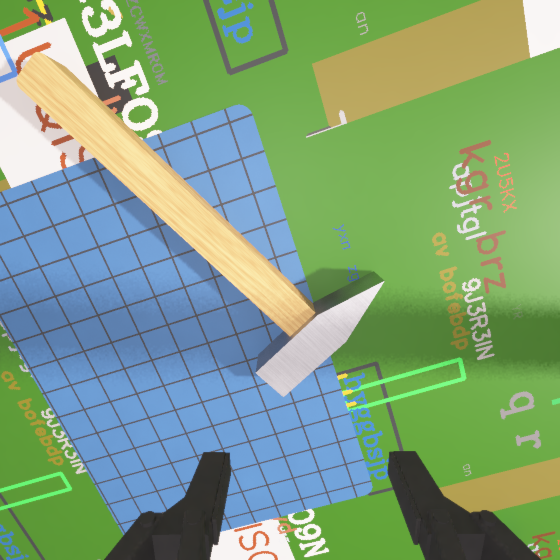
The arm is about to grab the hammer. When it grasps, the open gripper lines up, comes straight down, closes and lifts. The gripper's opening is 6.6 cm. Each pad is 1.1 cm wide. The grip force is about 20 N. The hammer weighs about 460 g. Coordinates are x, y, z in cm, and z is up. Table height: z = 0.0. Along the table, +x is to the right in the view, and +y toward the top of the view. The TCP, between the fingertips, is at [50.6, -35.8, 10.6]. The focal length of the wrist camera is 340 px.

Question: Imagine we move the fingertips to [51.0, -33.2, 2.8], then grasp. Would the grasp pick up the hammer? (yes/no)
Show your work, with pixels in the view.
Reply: Open fingertips: [254, 332] and [360, 331]
Their height above the table: 2.8 cm
Way in: clear.
Between the pads: nothing. They close 0.2 cm short of it.
Answer: no
